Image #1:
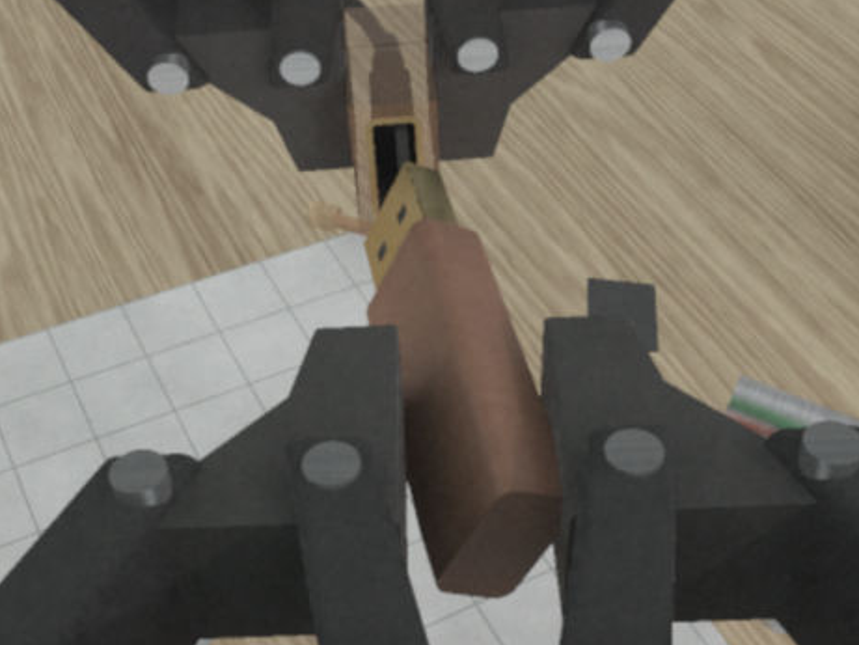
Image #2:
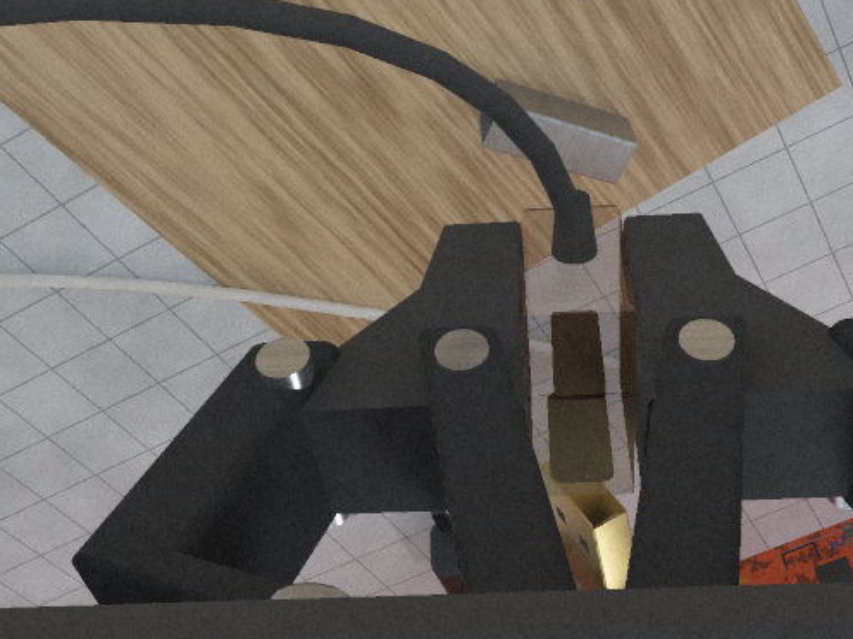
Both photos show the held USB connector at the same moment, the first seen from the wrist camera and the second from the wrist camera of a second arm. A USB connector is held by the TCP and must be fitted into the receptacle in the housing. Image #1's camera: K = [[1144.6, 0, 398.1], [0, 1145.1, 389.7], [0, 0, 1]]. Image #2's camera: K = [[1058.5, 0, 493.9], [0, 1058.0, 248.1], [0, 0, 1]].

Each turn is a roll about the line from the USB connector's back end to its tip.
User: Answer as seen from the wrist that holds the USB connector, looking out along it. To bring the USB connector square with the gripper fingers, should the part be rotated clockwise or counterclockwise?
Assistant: Counterclockwise
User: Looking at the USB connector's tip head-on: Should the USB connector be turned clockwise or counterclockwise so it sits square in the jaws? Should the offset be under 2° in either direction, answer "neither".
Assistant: Clockwise
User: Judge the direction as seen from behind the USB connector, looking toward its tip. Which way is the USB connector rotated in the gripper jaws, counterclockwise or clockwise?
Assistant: Clockwise
